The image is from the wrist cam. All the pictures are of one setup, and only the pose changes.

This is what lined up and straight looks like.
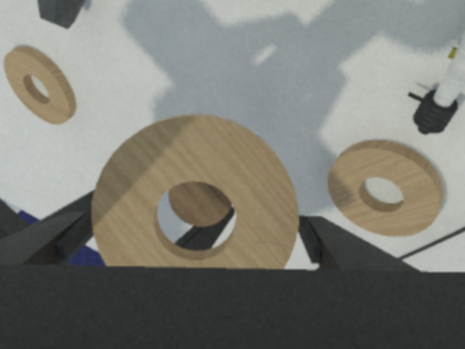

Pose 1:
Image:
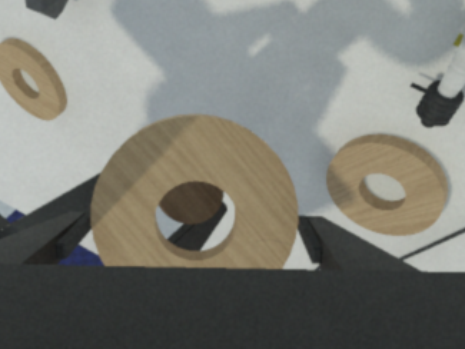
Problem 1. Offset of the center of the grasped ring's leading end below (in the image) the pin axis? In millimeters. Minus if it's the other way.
+4.1
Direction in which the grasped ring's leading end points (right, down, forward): [-0.07, -0.30, 0.95]

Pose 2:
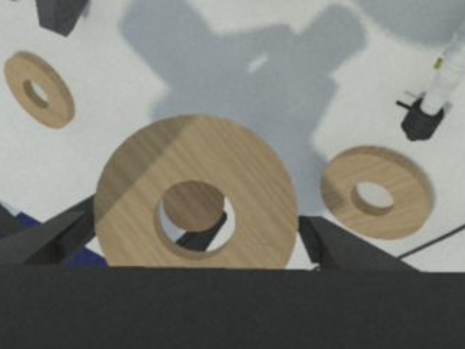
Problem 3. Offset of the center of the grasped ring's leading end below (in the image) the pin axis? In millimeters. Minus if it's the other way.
-3.7
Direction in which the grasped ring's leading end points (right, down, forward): [0.11, -0.27, 0.96]

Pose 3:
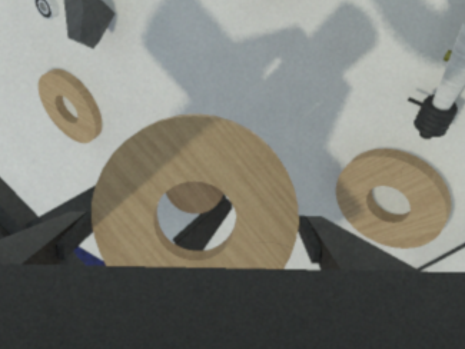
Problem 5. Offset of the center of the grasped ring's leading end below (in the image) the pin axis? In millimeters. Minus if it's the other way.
+4.9
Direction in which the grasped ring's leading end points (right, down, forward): [0.01, -0.31, 0.95]

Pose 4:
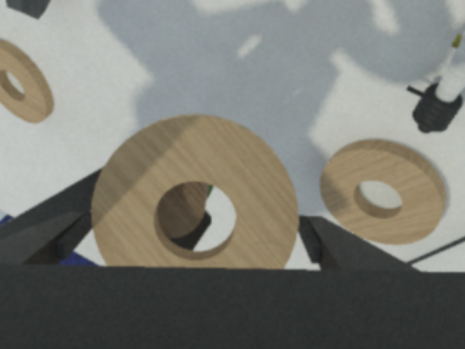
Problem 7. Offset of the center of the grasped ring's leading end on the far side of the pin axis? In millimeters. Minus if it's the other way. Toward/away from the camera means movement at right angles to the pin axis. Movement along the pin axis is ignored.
+0.4
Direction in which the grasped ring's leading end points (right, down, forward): [0.01, -0.31, 0.95]
